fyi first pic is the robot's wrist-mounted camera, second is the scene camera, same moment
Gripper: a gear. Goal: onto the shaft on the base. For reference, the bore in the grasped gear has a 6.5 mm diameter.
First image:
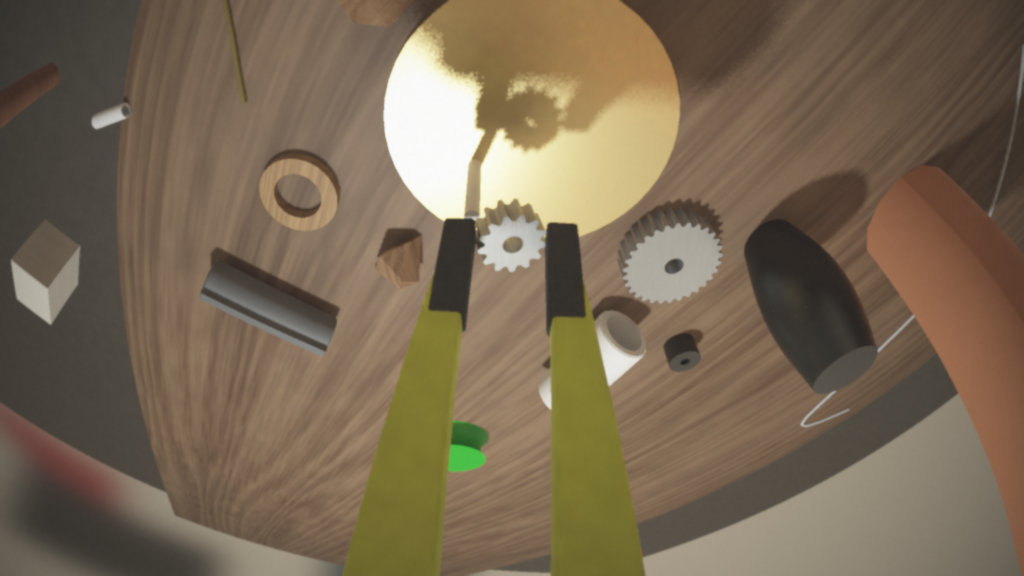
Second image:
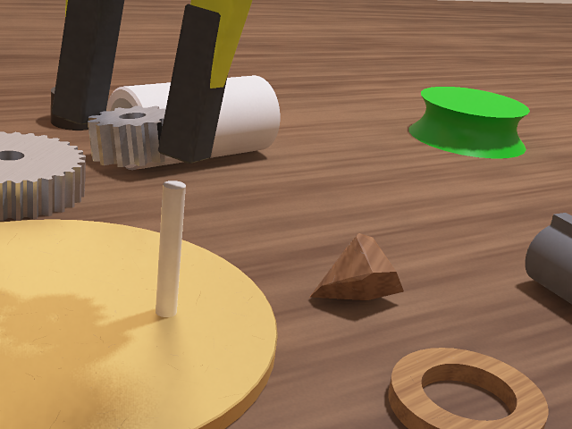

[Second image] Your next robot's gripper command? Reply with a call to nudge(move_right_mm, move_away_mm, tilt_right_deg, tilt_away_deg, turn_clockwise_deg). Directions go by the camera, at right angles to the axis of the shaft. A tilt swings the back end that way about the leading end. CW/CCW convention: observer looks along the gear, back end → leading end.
nudge(9.5, -6.1, 8, -4, 0)
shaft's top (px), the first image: (471, 217)
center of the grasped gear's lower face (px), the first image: (506, 226)
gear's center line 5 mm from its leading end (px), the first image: (510, 235)
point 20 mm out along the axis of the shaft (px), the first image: (469, 256)
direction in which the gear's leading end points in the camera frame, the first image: [-0.20, -0.67, 0.71]
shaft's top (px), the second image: (174, 184)
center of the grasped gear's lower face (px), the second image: (136, 154)
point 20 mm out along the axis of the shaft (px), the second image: (179, 105)
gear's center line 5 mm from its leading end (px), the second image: (134, 134)
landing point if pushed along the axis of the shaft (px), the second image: (135, 173)
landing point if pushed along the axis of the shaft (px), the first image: (506, 217)
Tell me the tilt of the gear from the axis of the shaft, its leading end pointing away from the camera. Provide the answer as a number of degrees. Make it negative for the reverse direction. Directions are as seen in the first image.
1.1
